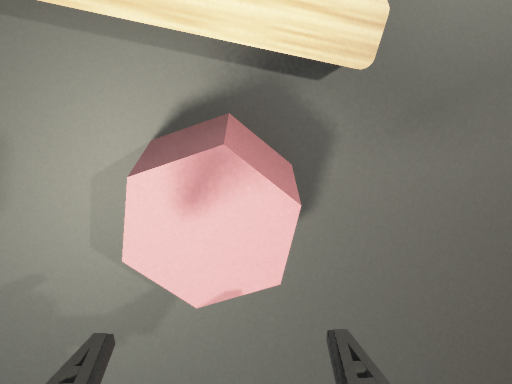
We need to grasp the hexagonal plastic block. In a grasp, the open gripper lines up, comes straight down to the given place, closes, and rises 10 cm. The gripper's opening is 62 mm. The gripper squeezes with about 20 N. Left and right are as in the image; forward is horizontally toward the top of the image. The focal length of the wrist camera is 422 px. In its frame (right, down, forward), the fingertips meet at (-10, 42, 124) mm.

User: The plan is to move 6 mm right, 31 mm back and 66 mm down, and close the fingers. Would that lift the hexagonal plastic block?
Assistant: No.
